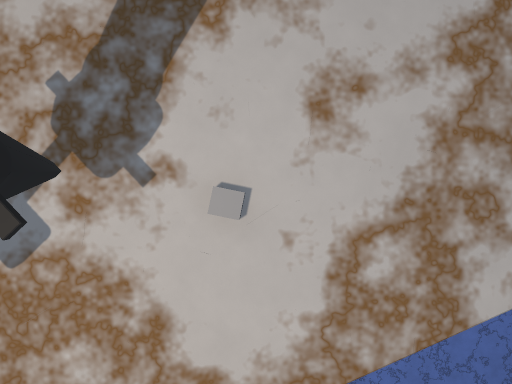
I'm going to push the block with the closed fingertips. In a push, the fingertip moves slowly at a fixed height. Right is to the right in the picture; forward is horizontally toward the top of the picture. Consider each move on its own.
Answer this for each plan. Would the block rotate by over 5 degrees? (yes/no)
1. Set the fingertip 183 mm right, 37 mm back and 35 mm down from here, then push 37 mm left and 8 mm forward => no
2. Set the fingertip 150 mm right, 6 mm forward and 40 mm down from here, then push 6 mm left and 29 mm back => yes
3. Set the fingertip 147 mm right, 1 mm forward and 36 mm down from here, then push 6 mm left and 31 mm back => yes
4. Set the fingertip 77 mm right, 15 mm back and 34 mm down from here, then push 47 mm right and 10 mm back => no
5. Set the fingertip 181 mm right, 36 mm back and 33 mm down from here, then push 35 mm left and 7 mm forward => no
